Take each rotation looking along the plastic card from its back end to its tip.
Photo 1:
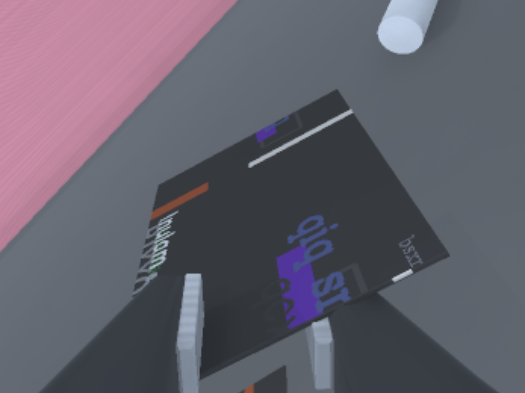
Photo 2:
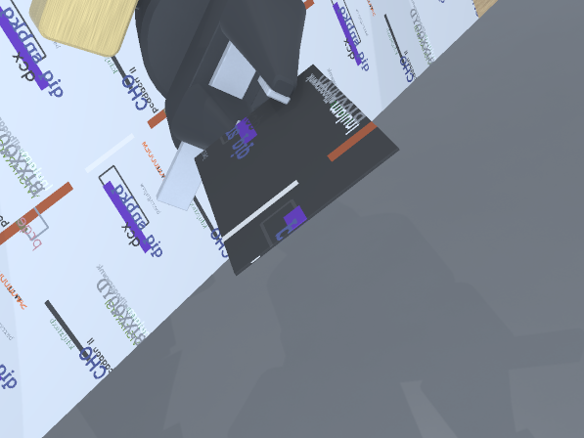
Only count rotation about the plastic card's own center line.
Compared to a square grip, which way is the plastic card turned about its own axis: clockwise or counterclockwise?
Counterclockwise
